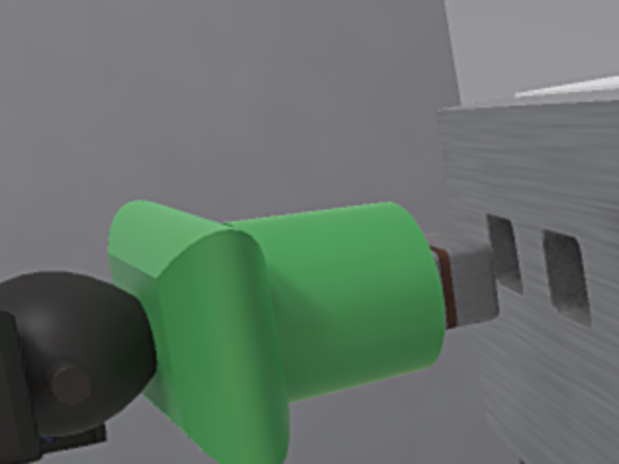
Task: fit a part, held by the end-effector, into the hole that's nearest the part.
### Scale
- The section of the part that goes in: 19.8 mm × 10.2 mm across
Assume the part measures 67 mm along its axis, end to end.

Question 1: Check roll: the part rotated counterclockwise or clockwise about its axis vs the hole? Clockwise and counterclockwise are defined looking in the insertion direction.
Clockwise
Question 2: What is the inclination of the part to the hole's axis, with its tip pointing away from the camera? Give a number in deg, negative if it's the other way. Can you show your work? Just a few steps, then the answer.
If it were straight, the part would be seen about 81° from end-on
It's seen about 69° from end-on
Its back end leans 81 - 69 = 12° toward the camera, so its tip points away from the camera
=> 12
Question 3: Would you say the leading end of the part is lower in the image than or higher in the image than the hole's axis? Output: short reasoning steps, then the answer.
Tip at (468, 273), hole at (565, 278)
Gap along the axis ≈ 12.5 mm
Pushed straight in, it lands at (557, 256)
Its miss has a component of 22.7 px up in the image
Scale that way ≈ 7.44 px/mm
Offset = 22.7 / 7.44 = 3.1 mm
=> Higher
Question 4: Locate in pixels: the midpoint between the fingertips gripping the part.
(57, 383)
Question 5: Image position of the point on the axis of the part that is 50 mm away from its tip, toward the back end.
(97, 344)
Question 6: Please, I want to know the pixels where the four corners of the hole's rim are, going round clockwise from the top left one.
(540, 229), (578, 240), (592, 331), (553, 312)
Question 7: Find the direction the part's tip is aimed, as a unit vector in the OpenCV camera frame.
[0.92, -0.21, 0.34]
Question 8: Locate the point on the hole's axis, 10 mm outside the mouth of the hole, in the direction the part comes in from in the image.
(493, 292)
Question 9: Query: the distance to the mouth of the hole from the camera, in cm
21.3 cm
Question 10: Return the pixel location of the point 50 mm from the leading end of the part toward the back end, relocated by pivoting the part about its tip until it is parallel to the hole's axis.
(94, 344)
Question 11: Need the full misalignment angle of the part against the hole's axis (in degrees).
11 deg
